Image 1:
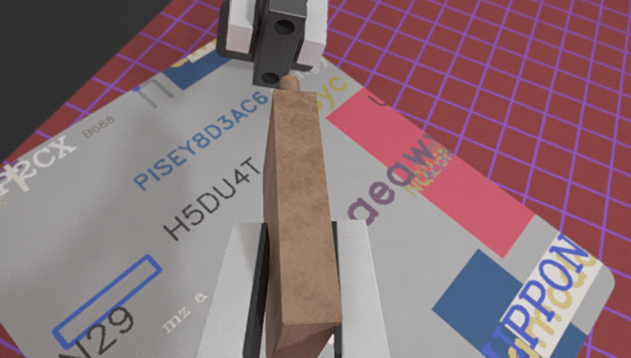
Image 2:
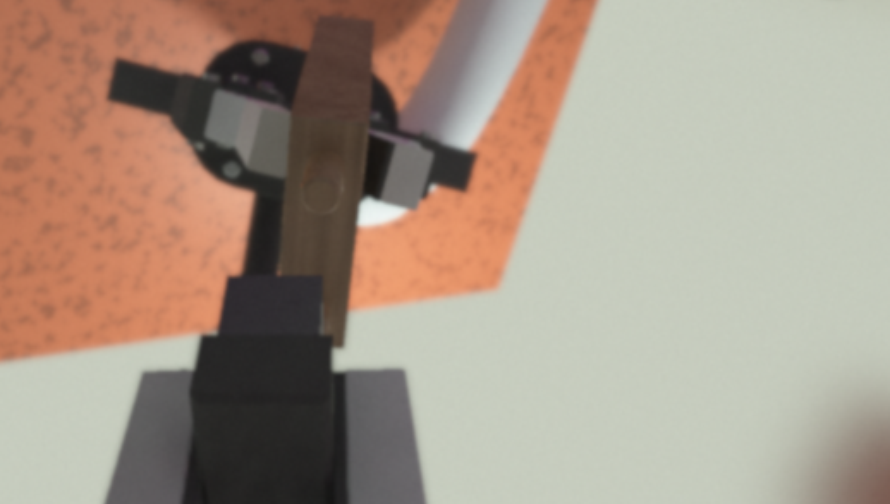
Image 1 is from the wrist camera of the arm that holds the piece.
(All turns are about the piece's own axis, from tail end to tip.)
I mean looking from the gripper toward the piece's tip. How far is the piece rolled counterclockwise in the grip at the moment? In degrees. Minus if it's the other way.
-11
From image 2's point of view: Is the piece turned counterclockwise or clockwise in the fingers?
counterclockwise
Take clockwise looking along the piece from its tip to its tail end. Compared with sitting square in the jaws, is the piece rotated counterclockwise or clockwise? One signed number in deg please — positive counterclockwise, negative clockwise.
11
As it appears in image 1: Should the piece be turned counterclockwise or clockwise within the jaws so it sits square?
counterclockwise
